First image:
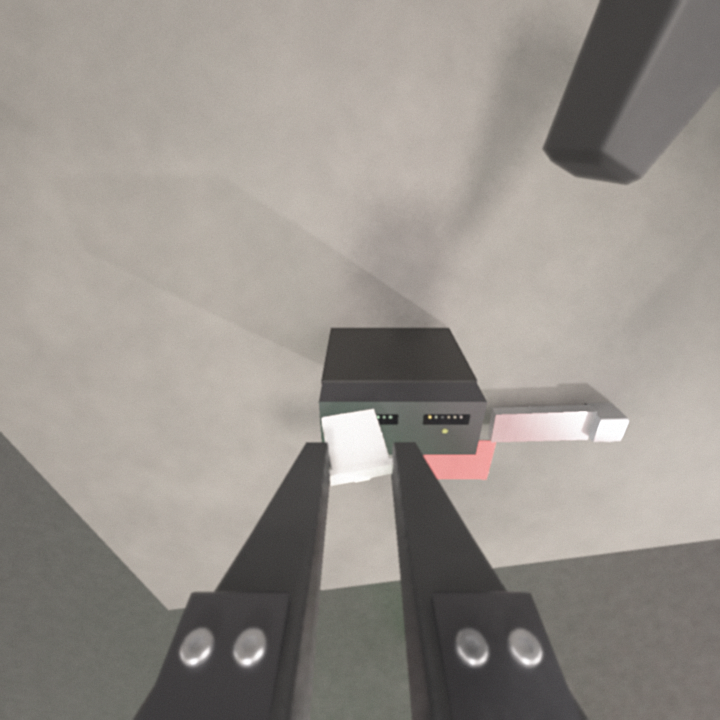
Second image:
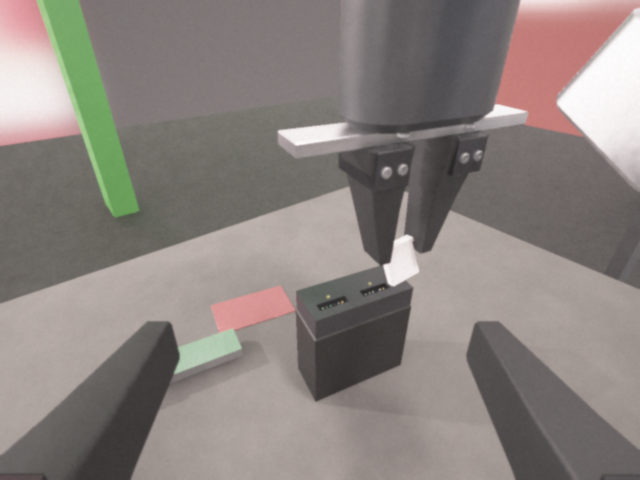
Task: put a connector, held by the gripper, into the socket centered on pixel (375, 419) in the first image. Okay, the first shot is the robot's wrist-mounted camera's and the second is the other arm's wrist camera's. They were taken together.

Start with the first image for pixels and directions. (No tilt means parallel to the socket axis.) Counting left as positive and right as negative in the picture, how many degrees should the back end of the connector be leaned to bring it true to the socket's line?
13°
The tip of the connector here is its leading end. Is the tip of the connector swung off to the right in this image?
No.
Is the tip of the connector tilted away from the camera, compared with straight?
No
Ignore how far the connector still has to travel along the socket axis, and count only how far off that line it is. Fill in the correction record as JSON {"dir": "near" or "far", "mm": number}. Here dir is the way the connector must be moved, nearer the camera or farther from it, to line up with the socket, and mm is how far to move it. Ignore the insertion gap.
{"dir": "far", "mm": 11.9}
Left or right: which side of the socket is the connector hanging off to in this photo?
left
